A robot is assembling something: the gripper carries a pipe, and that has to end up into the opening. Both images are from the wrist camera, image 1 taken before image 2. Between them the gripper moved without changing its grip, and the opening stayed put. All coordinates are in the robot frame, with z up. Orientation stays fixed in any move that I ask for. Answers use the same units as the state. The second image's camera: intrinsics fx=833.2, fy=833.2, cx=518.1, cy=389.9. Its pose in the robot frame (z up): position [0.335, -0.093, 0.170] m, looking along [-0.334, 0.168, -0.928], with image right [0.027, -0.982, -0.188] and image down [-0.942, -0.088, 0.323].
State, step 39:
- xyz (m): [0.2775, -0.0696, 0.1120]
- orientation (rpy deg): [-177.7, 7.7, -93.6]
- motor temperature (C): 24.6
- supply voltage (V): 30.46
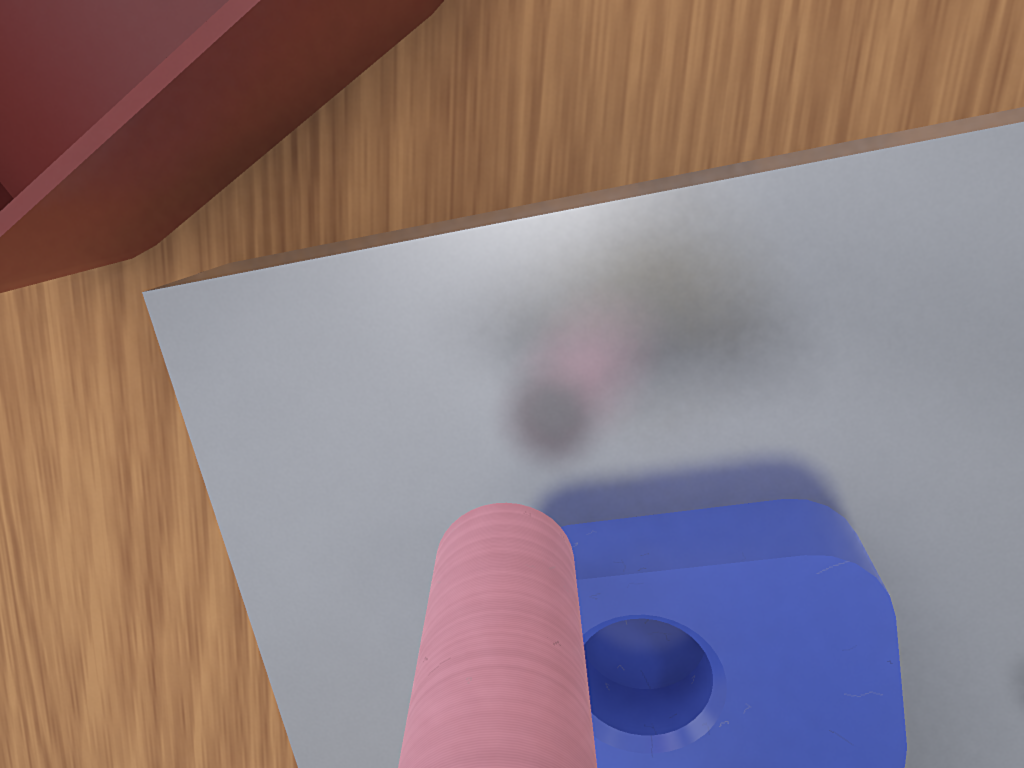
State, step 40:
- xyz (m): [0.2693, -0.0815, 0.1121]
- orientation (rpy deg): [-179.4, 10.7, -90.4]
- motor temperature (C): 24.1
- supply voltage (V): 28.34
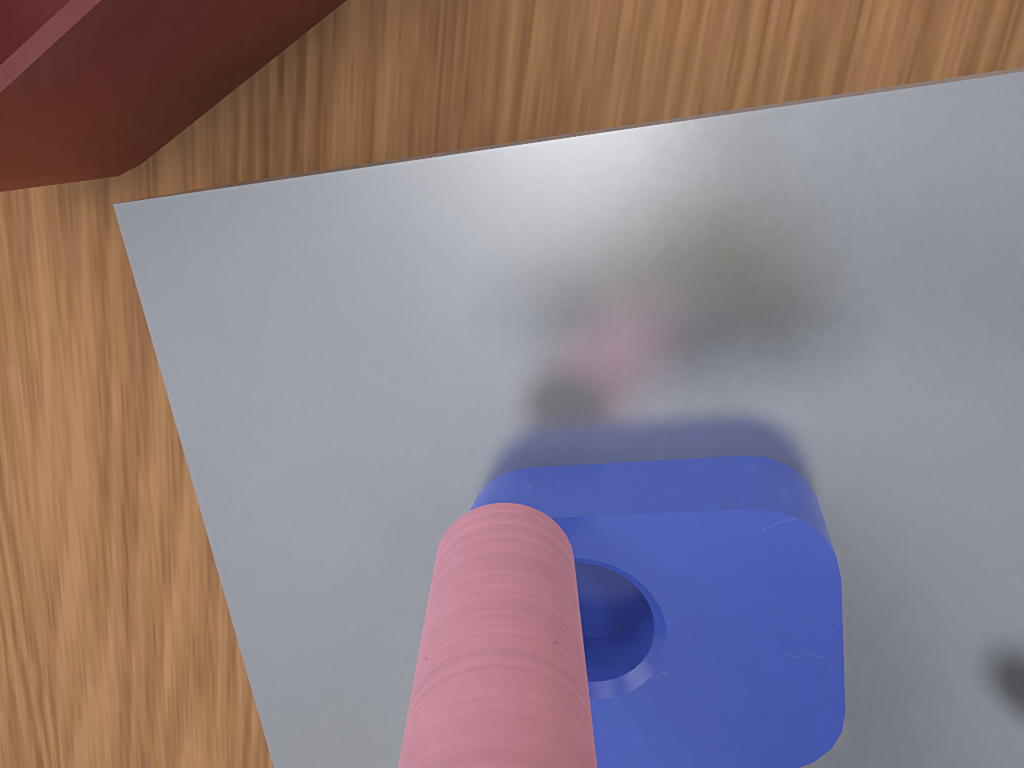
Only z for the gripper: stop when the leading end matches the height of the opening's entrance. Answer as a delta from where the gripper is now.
[0.0000, 0.0000, -0.0123]

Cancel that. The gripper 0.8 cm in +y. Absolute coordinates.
[0.2693, -0.0735, 0.1121]

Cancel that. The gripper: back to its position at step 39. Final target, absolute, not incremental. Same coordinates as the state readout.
[0.2775, -0.0696, 0.1120]
